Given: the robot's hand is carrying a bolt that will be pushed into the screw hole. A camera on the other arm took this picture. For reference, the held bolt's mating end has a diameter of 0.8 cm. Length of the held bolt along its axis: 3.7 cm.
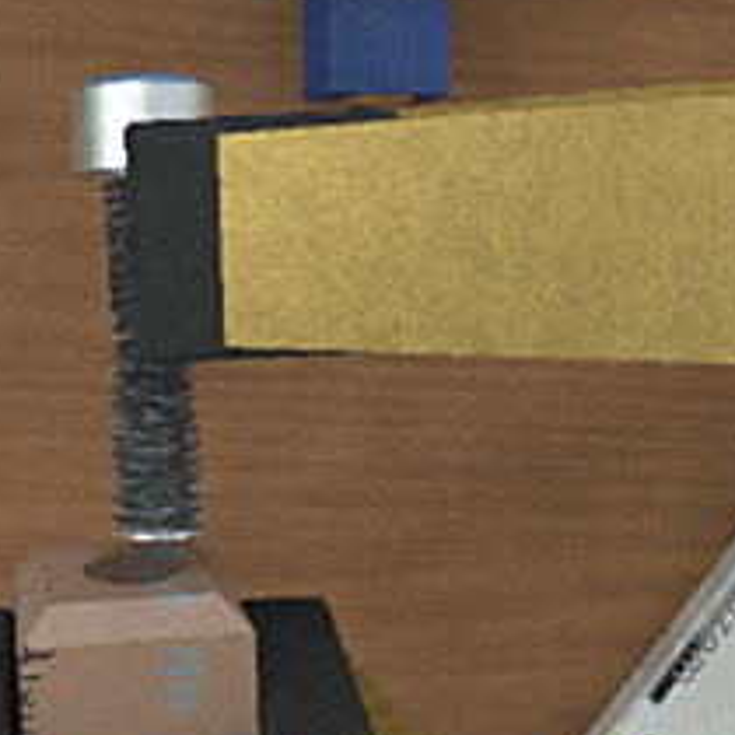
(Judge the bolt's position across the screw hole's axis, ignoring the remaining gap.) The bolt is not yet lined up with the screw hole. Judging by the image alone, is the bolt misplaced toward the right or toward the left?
Toward the right
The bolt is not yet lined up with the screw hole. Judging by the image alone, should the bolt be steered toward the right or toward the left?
Toward the left
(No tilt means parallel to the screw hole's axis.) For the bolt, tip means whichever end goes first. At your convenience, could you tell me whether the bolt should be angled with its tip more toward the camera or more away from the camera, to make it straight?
Away
